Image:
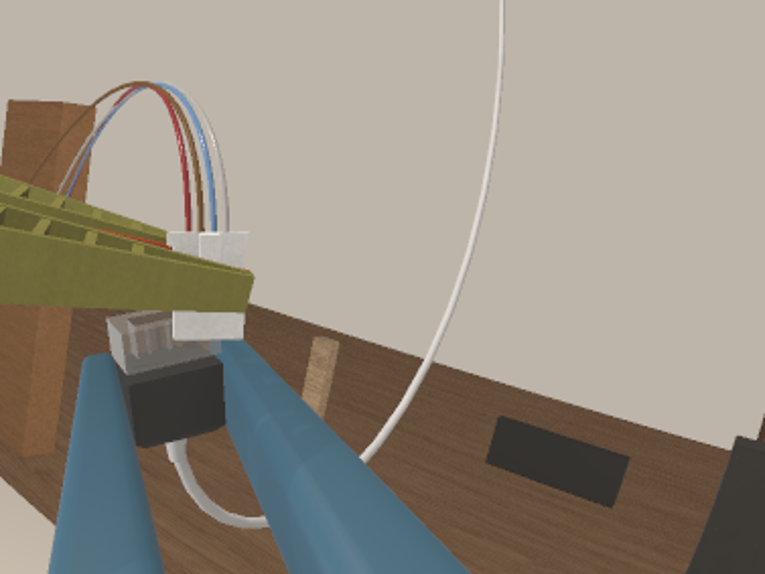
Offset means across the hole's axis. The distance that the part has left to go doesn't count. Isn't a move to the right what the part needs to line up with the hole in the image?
No

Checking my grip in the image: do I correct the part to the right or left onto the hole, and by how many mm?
Left, 7.4 mm

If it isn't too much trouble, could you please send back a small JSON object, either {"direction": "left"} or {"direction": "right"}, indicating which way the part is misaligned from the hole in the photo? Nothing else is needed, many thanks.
{"direction": "right"}

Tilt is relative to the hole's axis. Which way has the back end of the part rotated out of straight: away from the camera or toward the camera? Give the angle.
Away from the camera, 9°

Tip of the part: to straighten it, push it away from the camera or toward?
Away

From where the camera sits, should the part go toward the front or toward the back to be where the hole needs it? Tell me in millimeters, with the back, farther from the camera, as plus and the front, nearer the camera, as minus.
+18.7 mm

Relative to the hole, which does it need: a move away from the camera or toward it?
away

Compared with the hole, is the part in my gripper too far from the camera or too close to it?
It's too close to the camera.

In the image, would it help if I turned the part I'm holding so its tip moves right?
Yes

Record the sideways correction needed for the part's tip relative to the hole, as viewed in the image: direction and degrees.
Right, 7°

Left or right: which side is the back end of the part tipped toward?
Right
